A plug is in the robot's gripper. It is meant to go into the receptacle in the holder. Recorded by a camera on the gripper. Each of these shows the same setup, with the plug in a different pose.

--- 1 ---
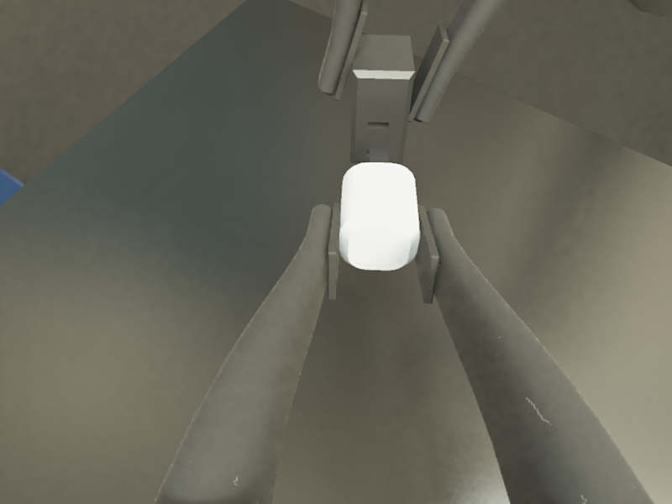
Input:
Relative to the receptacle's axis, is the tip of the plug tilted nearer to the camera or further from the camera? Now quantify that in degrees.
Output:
0°

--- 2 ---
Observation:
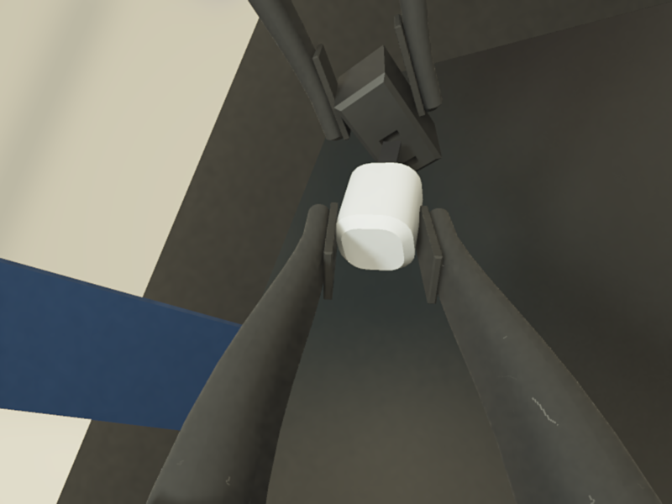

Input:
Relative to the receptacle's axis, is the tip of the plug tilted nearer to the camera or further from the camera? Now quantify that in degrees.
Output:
nearer, 6°

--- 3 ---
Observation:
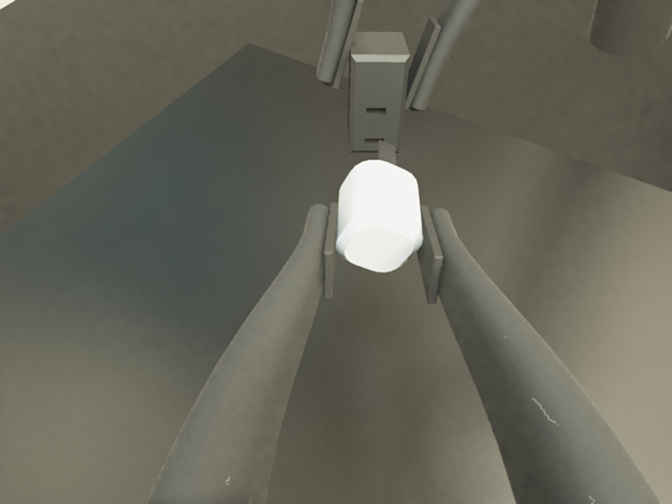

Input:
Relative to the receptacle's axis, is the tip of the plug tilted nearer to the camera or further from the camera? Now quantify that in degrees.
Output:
nearer, 7°

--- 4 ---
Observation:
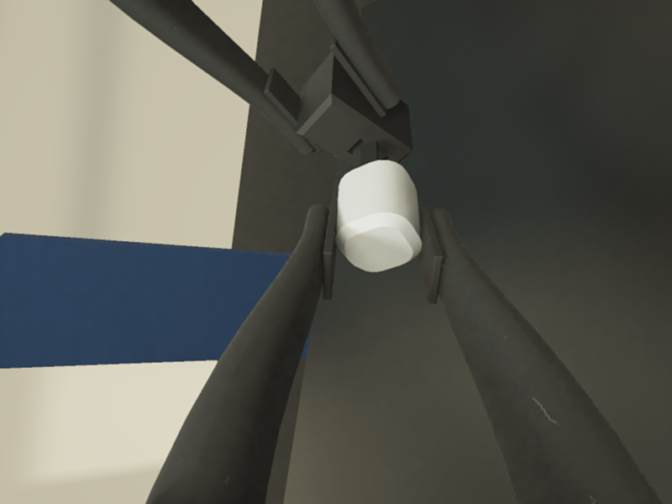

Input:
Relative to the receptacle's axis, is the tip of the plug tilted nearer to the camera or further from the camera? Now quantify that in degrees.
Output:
further, 5°

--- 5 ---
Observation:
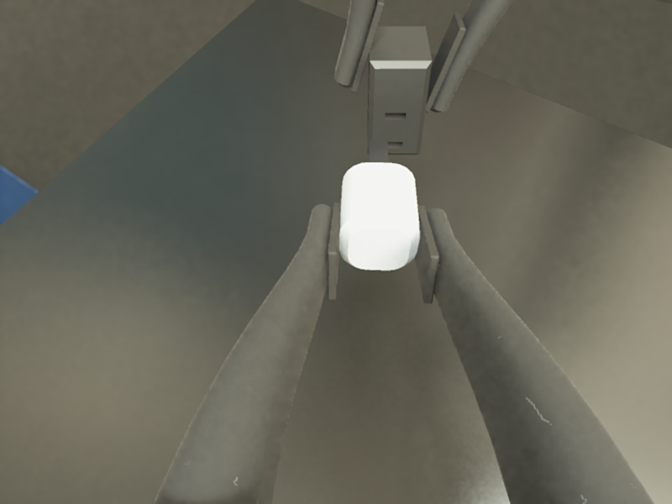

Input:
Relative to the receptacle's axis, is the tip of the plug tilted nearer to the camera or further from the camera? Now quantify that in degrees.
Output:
0°

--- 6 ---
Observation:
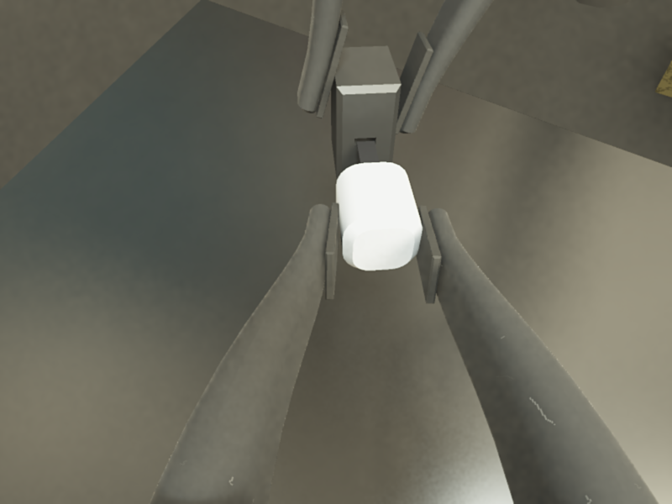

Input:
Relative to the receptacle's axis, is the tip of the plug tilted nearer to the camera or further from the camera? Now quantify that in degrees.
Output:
0°

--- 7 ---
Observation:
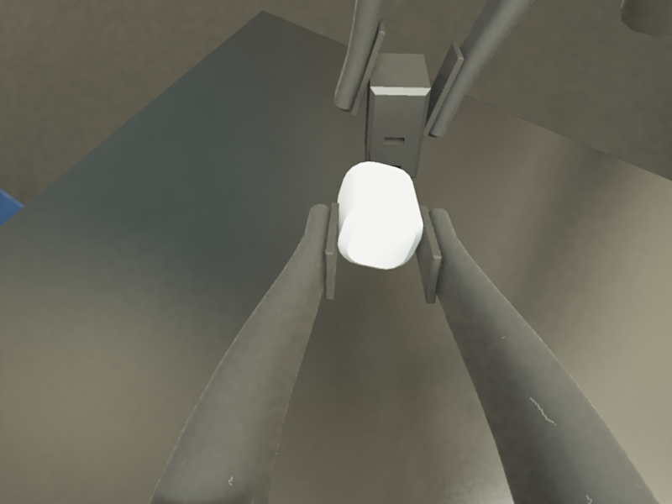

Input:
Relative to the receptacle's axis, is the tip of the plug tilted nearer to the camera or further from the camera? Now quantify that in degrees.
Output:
further, 7°

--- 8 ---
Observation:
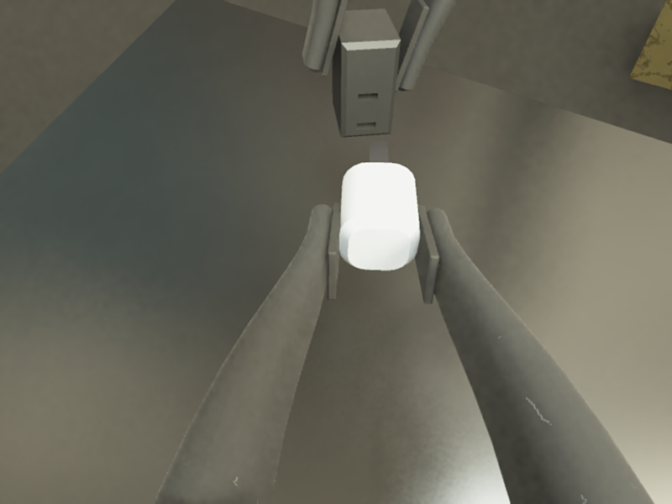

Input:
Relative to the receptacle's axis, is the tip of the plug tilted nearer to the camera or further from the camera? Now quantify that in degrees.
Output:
further, 3°
